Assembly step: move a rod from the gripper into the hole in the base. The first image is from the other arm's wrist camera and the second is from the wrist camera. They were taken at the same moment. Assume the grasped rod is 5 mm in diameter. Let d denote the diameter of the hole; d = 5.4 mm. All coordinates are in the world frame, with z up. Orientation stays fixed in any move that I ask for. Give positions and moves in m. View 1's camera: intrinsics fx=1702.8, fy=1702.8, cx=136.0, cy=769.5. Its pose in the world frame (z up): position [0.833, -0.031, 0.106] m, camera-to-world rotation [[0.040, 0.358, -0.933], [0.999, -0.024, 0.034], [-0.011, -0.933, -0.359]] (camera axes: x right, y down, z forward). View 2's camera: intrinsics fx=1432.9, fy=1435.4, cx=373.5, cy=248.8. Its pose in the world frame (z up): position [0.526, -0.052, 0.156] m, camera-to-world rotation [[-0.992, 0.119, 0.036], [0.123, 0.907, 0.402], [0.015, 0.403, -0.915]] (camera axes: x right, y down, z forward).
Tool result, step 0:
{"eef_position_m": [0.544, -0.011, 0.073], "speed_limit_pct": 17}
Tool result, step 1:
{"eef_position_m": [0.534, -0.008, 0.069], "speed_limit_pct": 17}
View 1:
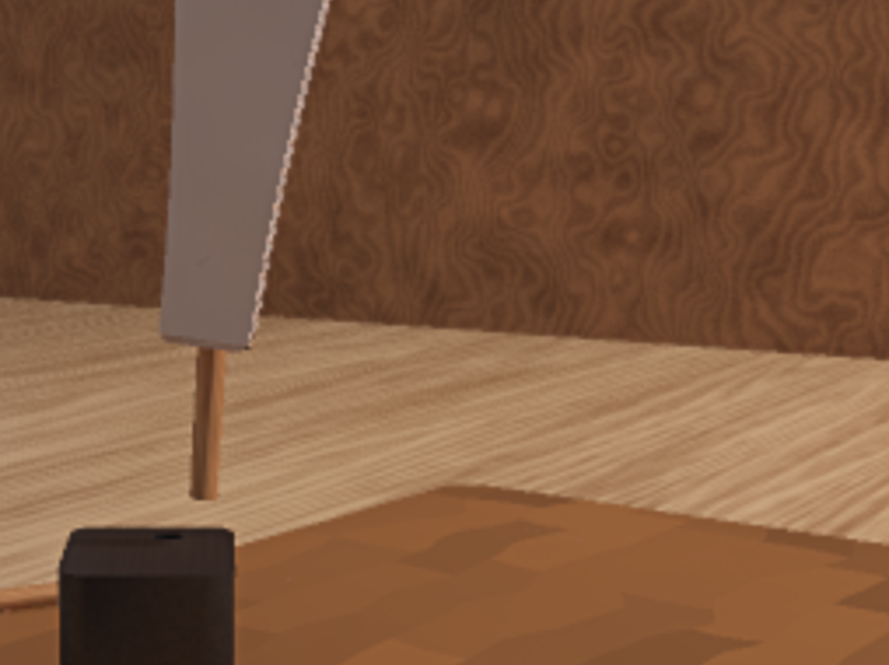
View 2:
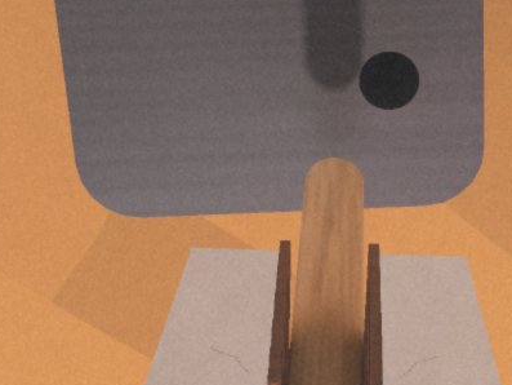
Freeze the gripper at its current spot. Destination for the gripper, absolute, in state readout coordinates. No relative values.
[0.534, -0.008, 0.069]
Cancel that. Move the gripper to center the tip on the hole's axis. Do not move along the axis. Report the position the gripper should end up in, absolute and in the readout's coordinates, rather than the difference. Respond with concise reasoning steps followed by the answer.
Now at [0.534, -0.008, 0.069]
Move by [-0.006, -0.006, 0.000]
x: 0.534 - 0.006 = 0.528
y: -0.008 - 0.006 = -0.014
z: 0.069 + 0.000 = 0.069
Answer: [0.528, -0.014, 0.069]
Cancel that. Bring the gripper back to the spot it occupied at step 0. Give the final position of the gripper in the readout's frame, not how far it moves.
[0.544, -0.011, 0.073]
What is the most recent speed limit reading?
17%
